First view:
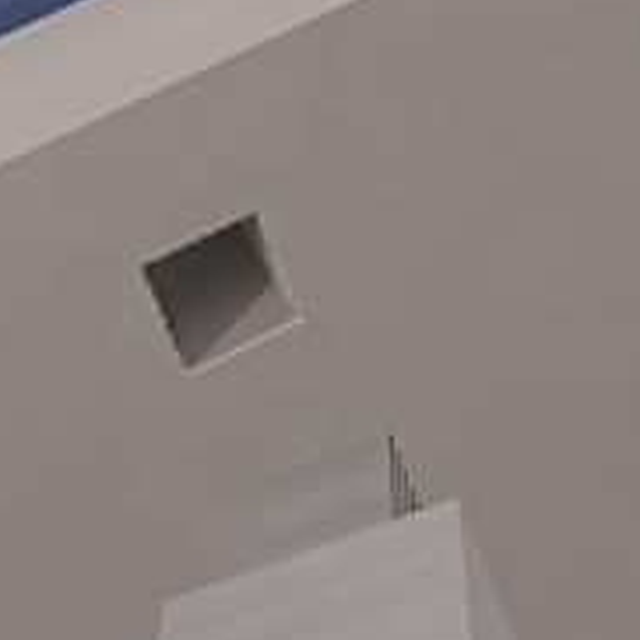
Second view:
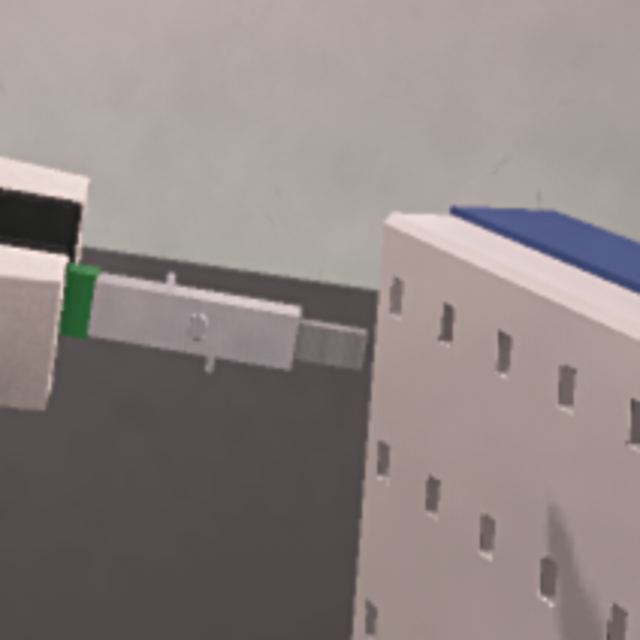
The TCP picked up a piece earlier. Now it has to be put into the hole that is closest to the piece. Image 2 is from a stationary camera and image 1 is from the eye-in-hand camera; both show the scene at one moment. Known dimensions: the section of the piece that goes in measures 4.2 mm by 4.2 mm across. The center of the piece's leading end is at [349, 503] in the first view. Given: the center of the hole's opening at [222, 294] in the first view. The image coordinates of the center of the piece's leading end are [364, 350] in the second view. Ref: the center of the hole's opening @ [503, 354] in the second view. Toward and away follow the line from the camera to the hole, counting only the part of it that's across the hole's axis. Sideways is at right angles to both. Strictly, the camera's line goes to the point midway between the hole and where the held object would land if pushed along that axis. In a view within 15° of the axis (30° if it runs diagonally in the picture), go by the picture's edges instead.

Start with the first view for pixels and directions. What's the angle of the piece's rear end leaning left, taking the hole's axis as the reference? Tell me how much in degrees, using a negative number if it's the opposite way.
14
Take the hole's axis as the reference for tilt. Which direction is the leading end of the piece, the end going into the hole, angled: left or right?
right
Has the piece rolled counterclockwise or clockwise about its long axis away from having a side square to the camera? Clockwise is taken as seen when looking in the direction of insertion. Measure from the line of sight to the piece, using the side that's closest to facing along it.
Counterclockwise
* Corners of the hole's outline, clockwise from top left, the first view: [143, 268], [257, 213], [300, 318], [188, 374]
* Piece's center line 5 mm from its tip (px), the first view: [350, 586]
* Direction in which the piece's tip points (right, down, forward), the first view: [0.00, -0.17, 0.99]
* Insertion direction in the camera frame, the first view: [-0.28, -0.16, 0.95]
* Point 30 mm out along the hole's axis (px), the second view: [257, 346]
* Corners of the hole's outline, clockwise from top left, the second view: [498, 330], [511, 337], [508, 378], [495, 371]
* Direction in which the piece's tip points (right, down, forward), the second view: [0.99, 0.16, 0.04]
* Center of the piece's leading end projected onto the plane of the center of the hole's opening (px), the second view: [503, 354]
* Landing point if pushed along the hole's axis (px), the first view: [224, 292]
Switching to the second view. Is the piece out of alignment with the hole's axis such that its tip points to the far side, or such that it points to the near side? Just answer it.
Near side
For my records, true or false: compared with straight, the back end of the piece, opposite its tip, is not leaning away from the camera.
False
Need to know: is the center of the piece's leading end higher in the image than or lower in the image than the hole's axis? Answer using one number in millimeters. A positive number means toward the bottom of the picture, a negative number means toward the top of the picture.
0.0
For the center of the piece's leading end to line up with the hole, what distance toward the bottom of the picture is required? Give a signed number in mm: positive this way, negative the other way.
0.0
